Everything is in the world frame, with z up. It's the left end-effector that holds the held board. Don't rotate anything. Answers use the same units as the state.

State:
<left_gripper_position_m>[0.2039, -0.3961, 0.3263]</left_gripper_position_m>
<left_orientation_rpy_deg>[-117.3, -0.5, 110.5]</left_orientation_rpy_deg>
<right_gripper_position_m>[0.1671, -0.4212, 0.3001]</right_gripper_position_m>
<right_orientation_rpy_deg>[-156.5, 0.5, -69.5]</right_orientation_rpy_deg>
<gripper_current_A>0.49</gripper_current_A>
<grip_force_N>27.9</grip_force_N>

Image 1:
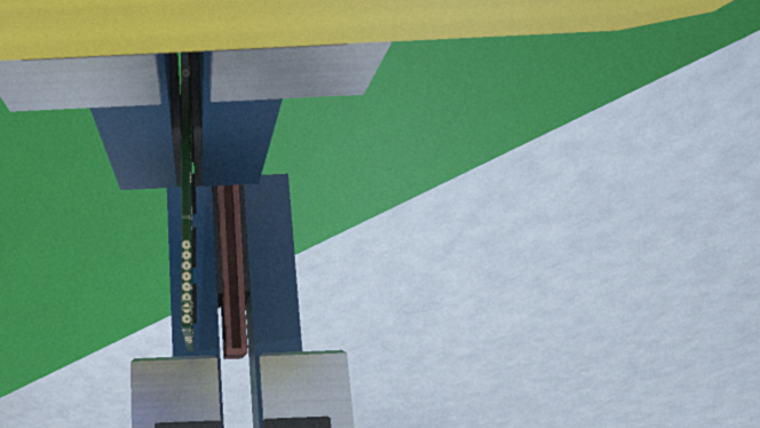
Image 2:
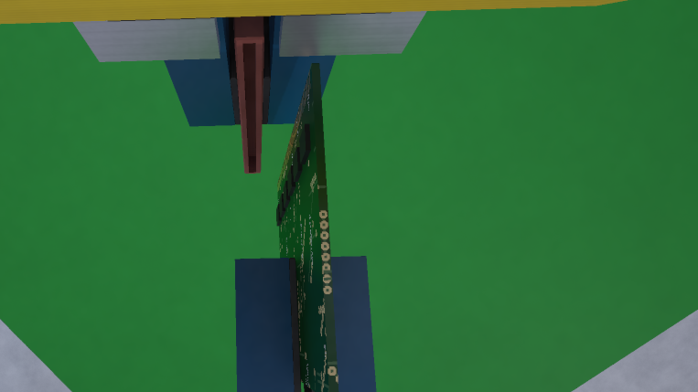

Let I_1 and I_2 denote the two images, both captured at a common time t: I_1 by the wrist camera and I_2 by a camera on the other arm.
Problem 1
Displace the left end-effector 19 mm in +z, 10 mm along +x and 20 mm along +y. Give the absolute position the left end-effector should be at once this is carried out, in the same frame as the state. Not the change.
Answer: [0.2139, -0.3761, 0.3453]
